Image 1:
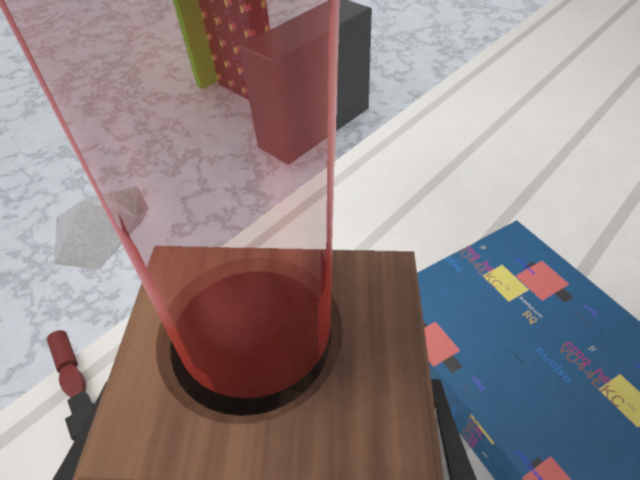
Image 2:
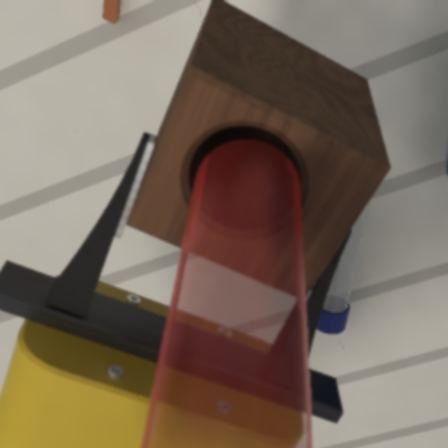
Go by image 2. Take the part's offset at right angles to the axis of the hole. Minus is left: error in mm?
0.9 mm
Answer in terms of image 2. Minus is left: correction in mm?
-0.9 mm
